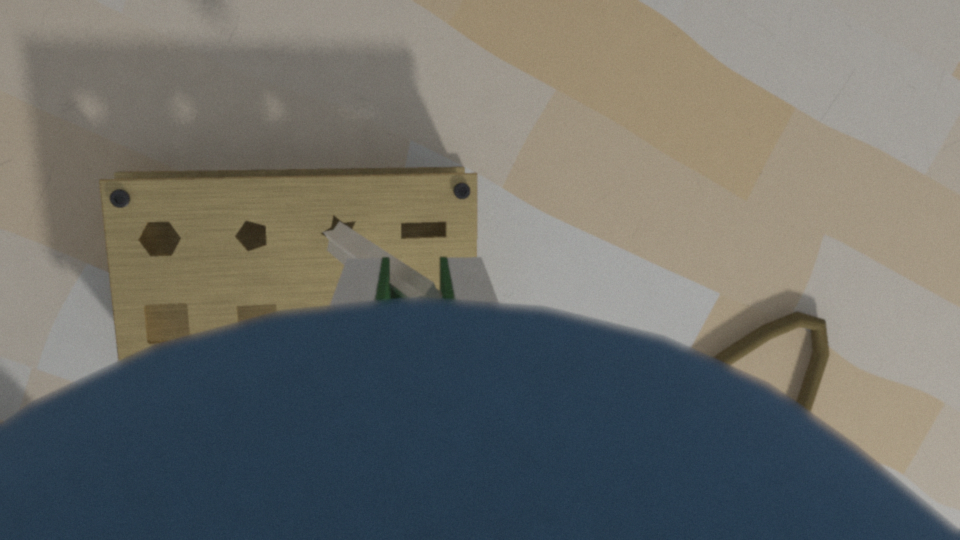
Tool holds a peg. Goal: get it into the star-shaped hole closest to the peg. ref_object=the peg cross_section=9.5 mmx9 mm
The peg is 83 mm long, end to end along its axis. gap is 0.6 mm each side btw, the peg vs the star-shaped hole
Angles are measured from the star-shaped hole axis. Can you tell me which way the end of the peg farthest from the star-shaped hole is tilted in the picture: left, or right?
Right
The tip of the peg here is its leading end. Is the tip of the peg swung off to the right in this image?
No.
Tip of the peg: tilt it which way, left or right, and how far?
10.0° to the right
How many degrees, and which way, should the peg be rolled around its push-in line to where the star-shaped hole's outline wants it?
25.5° counterclockwise.
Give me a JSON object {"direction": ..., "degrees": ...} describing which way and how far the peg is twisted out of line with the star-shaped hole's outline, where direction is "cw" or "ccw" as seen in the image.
{"direction": "cw", "degrees": 25.5}
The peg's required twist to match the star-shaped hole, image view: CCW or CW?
CCW
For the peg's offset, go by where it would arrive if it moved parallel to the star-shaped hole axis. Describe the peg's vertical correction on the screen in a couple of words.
Move it down
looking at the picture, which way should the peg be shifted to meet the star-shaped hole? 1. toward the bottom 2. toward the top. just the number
1
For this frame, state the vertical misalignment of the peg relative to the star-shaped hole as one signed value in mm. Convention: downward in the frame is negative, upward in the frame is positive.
+1 mm
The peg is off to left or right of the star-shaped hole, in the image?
Left
